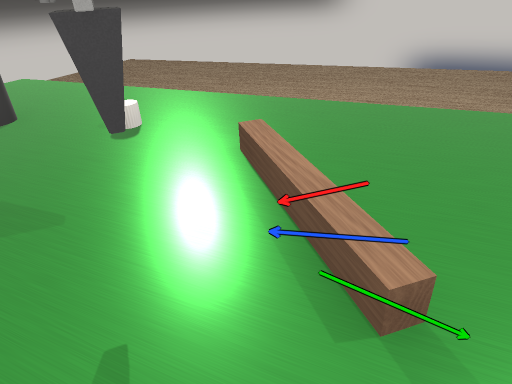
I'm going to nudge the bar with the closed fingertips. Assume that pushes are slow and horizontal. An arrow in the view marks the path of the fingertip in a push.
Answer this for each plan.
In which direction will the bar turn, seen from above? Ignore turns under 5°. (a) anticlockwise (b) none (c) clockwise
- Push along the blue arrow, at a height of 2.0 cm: c
